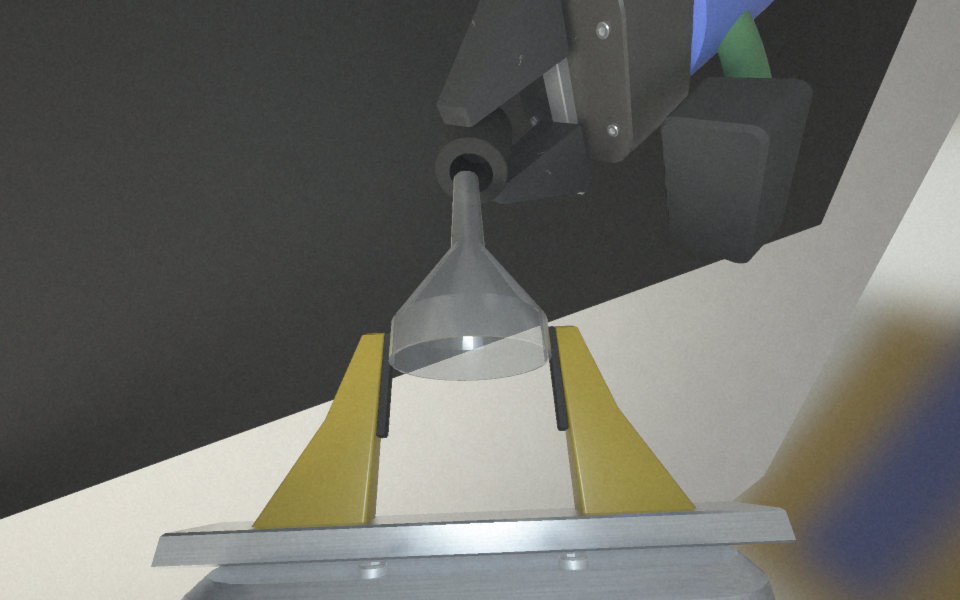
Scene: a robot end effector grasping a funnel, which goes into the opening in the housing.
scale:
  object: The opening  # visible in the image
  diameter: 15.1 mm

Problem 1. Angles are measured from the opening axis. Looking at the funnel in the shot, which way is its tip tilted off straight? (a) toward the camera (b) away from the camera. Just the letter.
a
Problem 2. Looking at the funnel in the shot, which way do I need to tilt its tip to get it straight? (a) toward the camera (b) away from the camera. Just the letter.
b
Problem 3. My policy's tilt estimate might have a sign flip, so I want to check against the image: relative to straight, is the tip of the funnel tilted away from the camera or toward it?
The tip is tilted toward the camera.
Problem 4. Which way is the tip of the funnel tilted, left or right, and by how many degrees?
Left, 11 degrees
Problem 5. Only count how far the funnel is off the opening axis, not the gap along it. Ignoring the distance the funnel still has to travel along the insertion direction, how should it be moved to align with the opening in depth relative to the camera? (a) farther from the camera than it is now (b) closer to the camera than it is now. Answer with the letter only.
b
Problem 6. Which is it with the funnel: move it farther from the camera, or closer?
Move it closer to the camera, 1.5 mm.
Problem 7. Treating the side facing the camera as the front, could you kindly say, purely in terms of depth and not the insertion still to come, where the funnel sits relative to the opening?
Behind it
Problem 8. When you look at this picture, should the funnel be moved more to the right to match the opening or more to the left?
right
